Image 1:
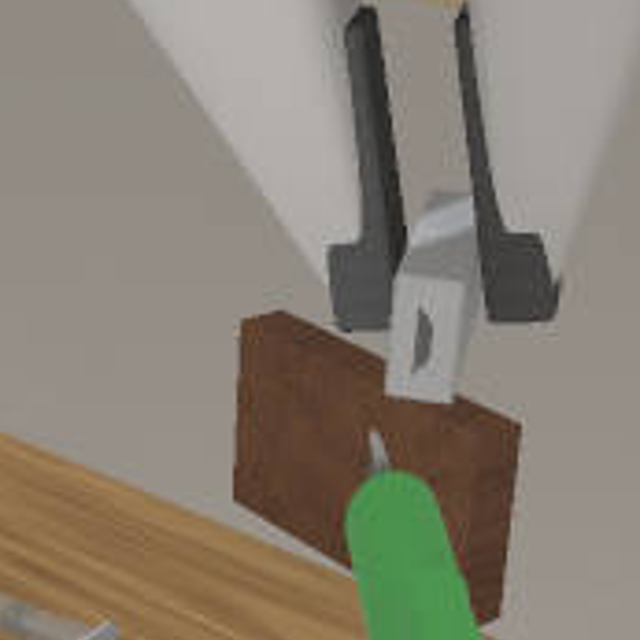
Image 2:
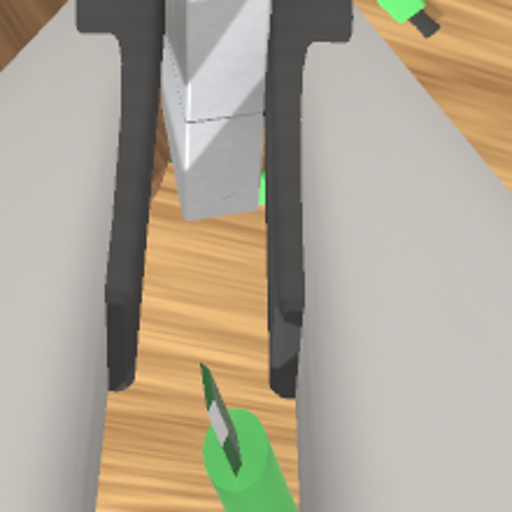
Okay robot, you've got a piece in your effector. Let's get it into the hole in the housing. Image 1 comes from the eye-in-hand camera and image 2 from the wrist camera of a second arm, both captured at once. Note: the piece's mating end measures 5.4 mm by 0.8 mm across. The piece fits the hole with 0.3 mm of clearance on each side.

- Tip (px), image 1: (374, 457)
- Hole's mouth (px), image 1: (423, 341)
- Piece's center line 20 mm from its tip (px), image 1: (410, 588)
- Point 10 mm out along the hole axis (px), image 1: (406, 388)
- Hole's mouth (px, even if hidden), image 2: (208, 157)
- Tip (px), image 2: (207, 385)
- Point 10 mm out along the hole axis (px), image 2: (205, 234)
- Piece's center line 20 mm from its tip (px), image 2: (258, 501)
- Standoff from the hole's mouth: 27.9 mm
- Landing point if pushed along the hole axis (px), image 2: (214, 184)
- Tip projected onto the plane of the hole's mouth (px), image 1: (426, 314)
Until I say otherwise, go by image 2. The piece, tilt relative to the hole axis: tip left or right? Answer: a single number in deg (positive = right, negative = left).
-17
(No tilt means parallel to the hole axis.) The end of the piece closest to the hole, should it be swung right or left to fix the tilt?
It should be swung right.
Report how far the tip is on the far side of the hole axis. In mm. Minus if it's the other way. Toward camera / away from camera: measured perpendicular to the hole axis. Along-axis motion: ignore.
-2.7
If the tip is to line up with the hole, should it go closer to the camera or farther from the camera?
Farther
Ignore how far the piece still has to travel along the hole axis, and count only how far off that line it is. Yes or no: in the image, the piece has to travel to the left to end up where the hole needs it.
Yes
